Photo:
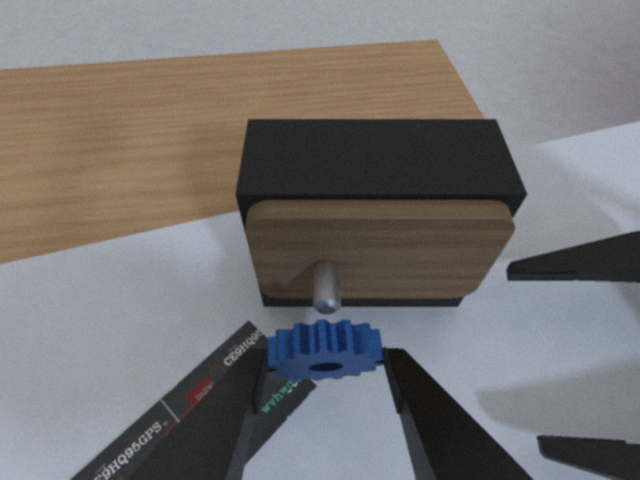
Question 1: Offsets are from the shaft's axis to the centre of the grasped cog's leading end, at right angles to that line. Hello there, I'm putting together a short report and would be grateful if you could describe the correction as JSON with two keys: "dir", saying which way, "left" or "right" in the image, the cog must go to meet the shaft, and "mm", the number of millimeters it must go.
{"dir": "right", "mm": 1.2}
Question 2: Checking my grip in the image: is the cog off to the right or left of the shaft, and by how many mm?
Left, 1.2 mm
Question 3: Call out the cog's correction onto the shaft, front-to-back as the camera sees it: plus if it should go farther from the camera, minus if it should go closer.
-6.1 mm
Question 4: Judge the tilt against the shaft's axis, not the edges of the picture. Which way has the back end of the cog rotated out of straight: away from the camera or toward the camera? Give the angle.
Away from the camera, 4°
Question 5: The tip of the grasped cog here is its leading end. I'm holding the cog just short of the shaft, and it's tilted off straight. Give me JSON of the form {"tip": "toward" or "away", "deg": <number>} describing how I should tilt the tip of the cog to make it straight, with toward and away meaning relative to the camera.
{"tip": "away", "deg": 4}
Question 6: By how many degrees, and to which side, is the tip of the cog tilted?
3° to the left
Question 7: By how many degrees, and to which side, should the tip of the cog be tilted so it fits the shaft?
3° to the right
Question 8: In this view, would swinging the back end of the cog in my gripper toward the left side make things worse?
No
